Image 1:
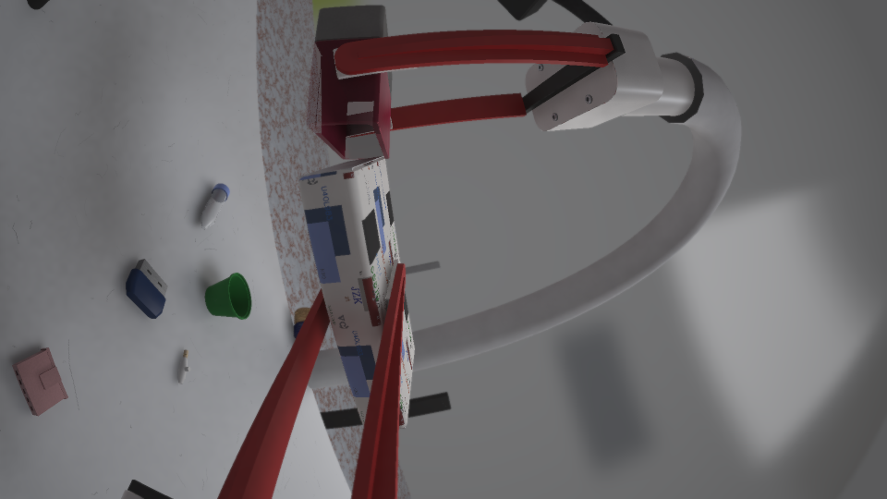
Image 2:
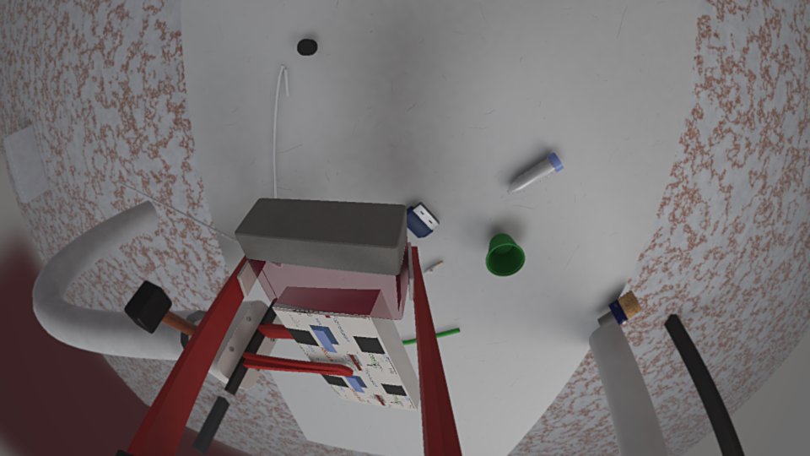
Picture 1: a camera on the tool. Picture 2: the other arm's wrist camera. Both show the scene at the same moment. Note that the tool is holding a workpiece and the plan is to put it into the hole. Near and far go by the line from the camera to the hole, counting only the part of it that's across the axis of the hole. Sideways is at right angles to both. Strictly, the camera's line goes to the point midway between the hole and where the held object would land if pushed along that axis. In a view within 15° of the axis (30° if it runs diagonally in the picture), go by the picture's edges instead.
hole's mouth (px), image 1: (356, 145)
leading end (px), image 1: (349, 163)
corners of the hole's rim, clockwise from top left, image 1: (313, 126), (371, 123), (384, 158), (346, 158)
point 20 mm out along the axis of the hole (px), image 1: (354, 188)
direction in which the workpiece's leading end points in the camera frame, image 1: [-0.11, -0.94, -0.31]
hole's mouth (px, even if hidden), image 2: (337, 291)
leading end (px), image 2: (321, 299)
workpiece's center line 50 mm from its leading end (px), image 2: (351, 351)
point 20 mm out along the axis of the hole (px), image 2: (344, 312)
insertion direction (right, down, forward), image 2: [-0.04, -0.75, -0.65]
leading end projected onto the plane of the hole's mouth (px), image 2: (317, 288)
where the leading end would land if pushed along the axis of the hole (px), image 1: (350, 139)
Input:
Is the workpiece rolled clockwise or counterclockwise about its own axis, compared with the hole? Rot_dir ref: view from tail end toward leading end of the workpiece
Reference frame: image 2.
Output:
counterclockwise
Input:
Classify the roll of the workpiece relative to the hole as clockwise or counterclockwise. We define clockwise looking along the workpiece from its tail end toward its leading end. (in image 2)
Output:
counterclockwise
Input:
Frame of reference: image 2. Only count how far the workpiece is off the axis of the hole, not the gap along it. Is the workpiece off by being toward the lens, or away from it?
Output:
Away from the lens, 6.8 mm.
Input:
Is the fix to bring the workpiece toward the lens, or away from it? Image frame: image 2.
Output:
Toward the lens, 6.8 mm.
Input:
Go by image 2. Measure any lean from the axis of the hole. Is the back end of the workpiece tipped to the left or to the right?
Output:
right
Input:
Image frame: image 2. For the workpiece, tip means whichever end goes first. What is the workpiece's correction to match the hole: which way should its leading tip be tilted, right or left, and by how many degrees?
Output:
Right, 7 degrees
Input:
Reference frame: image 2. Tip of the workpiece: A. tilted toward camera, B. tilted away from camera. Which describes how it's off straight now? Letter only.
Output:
B
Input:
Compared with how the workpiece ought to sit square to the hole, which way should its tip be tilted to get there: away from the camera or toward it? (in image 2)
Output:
Toward it
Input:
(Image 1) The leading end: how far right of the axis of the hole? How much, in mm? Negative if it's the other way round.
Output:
-2.7
